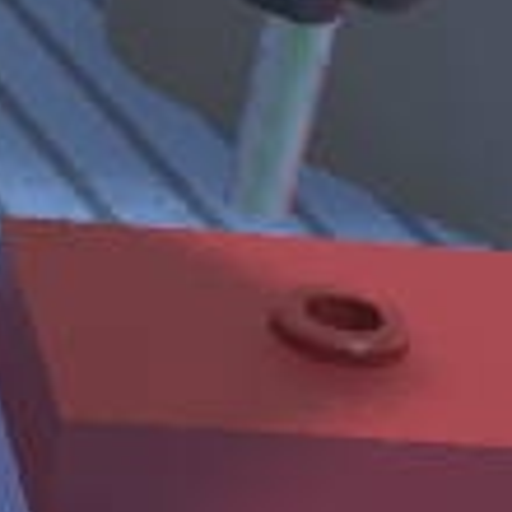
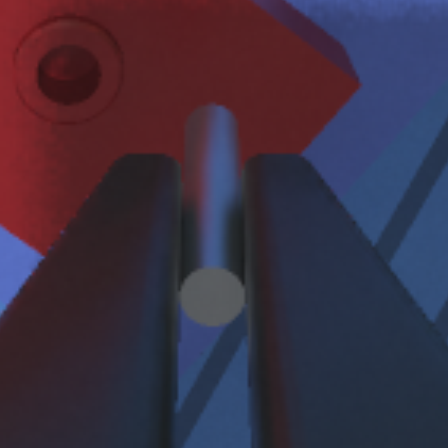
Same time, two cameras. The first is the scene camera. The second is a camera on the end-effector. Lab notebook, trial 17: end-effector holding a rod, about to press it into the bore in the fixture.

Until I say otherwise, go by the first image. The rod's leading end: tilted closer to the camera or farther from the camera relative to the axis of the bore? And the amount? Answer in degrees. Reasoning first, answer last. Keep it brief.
If it were straight, the rod would be seen about 67° from end-on
It's seen about 71° from end-on
Its back end leans 71 - 67 = 4° farther from the camera, so its leading end points closer to the camera
So: 4 degrees closer

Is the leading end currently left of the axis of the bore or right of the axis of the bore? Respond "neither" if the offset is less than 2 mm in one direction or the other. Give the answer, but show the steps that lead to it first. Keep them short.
Leading end at (255, 204), bore at (344, 313)
Gap along the axis ≈ 10.6 mm
Pushed straight in, it lands at (229, 348)
Its miss has a component of 106.1 px left
Scale that way ≈ 14.8 px/mm
Offset = 106.1 / 14.8 = 7.2 mm
So: Left

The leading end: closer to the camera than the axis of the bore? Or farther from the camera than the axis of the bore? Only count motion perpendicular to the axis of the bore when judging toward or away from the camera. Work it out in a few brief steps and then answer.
The first image: leading end at (255, 204), bore at (344, 313)
The second image: leading end at (211, 129), bore at (68, 74)
Let g be the gap along the axis, d the offset away from the first image's camera, and s the offset to the right in the first image
s ≈ -7.2 mm
In the first image it looks 5.8 mm out along the axis: 0.91 g + 0.42 d + 0.01 s = 5.8
In the second image it looks 11.4 mm across the axis (right is positive): -0.86 d - 0.51 s = 11.4
Solving: g = 10.6 mm, d = -9.0 mm
So: Closer
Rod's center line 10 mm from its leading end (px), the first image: (290, 63)
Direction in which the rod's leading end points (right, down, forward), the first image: [-0.22, 0.94, 0.27]
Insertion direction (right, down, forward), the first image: [-0.15, 0.93, 0.34]
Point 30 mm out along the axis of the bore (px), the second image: (80, 232)
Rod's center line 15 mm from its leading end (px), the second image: (212, 210)
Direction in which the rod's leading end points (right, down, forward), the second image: [0.02, -0.29, 0.96]
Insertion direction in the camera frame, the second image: [-0.07, -0.29, 0.95]
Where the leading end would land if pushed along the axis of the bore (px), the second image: (199, 80)

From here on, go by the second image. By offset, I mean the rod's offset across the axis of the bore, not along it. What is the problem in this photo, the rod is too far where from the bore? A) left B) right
B

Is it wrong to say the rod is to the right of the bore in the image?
No
